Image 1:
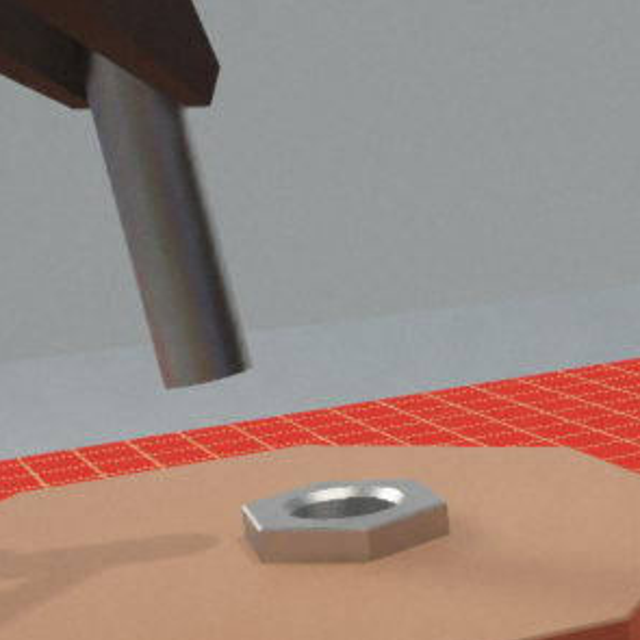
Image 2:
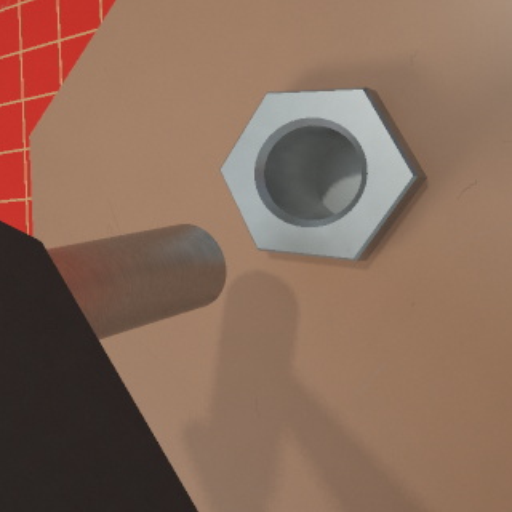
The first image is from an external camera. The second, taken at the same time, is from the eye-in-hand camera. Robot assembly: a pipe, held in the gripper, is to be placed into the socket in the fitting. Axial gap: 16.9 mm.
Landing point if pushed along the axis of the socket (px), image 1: (224,503)
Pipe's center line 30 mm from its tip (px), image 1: (148,145)
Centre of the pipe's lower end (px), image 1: (208,377)
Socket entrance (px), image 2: (307,172)
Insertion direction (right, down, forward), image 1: [0.08, 0.96, 0.28]
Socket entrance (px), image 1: (342,502)
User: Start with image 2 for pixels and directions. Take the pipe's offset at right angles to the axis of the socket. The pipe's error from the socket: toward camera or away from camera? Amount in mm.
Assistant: Away from camera, 9.5 mm.
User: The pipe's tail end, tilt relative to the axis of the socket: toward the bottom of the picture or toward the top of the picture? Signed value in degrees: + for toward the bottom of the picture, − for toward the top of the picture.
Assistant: 7
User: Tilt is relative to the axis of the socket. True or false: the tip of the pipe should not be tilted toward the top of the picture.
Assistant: True
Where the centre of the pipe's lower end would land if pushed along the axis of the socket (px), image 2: (244,261)
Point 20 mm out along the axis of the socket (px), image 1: (326,349)
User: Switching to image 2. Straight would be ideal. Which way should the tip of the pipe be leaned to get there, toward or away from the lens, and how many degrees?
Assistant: Away from the lens, 5°
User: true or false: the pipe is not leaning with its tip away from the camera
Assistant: true
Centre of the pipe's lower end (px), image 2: (188,265)
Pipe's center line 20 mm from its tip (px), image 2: (91,290)
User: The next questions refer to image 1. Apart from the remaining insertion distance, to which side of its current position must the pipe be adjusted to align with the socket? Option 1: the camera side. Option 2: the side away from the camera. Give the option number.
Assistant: 1
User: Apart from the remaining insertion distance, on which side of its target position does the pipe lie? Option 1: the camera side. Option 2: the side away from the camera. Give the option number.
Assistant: 2
